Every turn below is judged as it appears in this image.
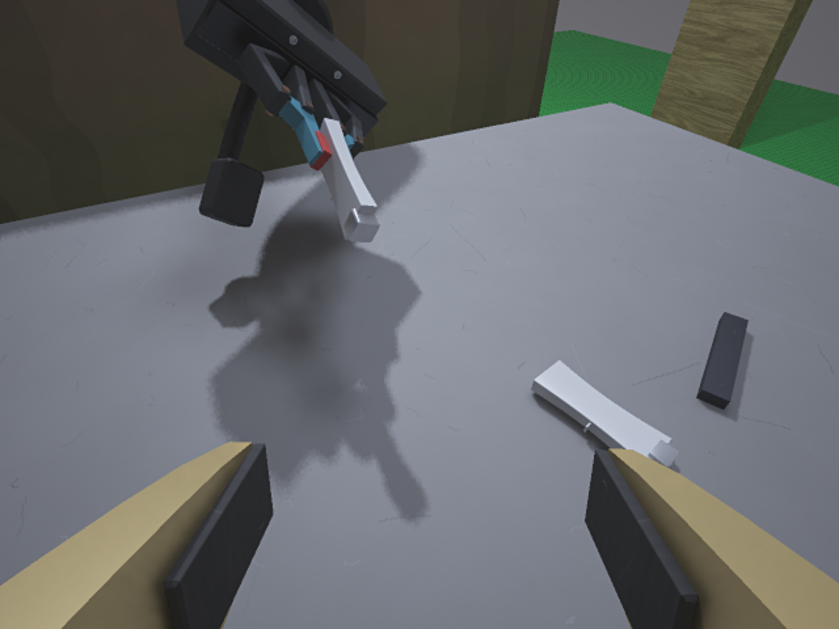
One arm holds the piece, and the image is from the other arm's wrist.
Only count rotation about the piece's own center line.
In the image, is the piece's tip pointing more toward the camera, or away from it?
toward

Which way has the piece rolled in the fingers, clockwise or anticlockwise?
anticlockwise

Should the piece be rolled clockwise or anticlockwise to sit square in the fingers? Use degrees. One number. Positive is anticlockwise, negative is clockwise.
-20
